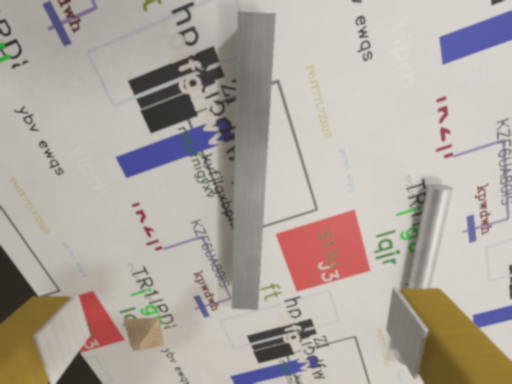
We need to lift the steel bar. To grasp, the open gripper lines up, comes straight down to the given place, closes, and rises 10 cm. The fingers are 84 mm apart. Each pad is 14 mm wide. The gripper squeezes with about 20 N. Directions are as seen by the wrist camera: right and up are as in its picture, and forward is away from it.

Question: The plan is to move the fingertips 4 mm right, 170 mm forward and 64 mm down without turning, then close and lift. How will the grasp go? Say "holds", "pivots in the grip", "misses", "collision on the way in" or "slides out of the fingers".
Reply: pivots in the grip
